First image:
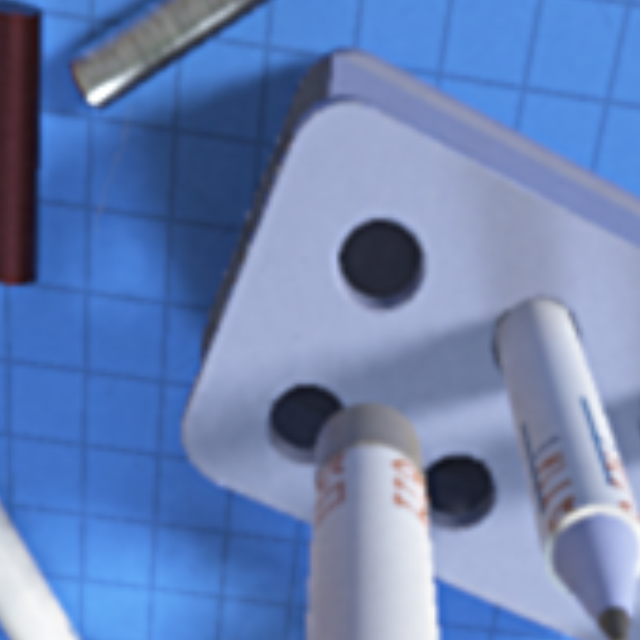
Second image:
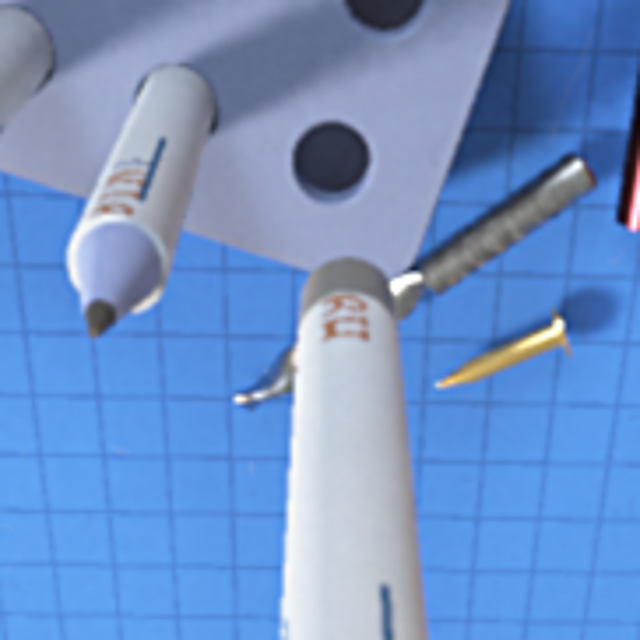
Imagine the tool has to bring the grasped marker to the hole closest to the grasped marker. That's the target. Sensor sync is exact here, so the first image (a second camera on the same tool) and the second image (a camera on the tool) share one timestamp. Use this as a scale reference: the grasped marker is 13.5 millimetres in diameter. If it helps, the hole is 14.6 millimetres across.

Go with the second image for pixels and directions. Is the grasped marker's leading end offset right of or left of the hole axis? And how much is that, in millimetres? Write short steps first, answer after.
Leading end at [347, 302], hole at [333, 163]
Gap along the axis ≈ 76.3 mm
Pushed straight in, it lands at [344, 153]
Its miss has a component of 11.7 px right
Scale that way ≈ 5.37 px/mm
Offset = 11.7 / 5.37 = 2.2 mm
=> Right, 2.2 mm
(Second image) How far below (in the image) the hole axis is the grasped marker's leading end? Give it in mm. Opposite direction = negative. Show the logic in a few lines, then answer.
Leading end at [347, 302], hole at [333, 163]
Gap along the axis ≈ 76.3 mm
Pushed straight in, it lands at [344, 153]
Its miss has a component of 10.4 px up in the image
Scale that way ≈ 5.61 px/mm
Offset = 10.4 / 5.61 = 1.9 mm
=> -1.9
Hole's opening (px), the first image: [379, 265]
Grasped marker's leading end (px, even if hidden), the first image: [368, 451]
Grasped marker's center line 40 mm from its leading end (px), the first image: [371, 594]
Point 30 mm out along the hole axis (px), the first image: [382, 323]
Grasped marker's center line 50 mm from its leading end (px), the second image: [351, 463]
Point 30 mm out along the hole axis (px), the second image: [332, 213]
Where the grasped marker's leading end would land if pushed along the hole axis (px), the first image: [365, 275]
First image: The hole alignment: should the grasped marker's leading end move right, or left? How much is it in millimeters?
Right, 2.4 mm
